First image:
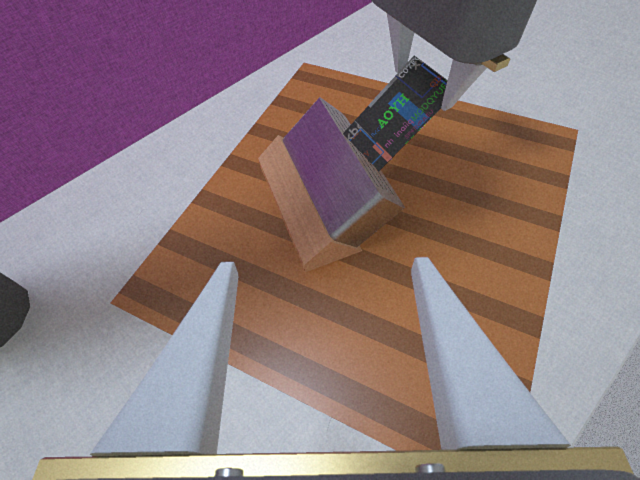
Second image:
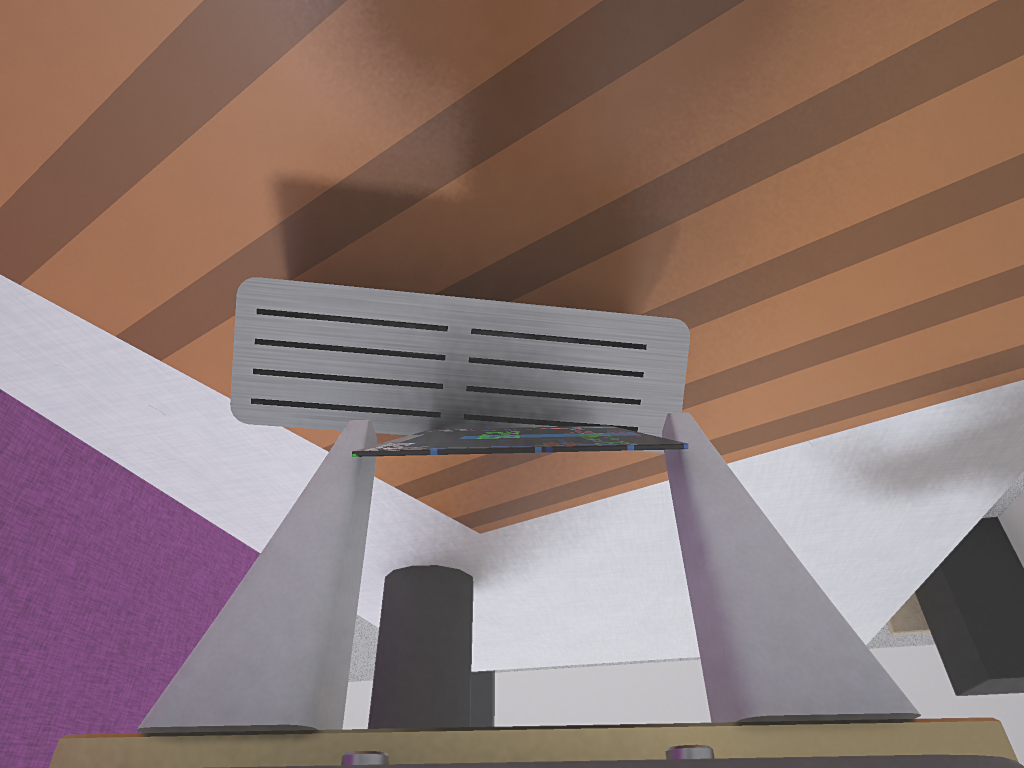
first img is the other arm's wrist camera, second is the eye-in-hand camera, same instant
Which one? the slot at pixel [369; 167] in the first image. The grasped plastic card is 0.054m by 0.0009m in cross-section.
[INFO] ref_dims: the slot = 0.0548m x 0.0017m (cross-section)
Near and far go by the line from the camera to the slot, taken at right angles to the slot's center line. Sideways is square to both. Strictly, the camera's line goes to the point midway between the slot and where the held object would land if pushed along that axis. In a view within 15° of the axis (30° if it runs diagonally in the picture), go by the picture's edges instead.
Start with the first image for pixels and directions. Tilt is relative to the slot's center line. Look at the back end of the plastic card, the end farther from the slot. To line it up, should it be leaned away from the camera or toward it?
Toward it

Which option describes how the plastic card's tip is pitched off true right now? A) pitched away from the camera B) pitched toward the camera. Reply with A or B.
B

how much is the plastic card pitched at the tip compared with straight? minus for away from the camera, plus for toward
+10°

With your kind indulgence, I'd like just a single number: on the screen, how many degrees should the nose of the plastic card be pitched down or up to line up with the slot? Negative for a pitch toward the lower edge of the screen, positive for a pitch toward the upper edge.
+3°

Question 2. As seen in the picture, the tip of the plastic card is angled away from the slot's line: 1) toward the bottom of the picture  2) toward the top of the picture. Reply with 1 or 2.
1

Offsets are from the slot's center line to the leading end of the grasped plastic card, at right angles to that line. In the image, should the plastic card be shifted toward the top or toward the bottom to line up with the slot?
Toward the bottom

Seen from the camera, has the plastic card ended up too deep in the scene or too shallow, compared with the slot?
Too shallow
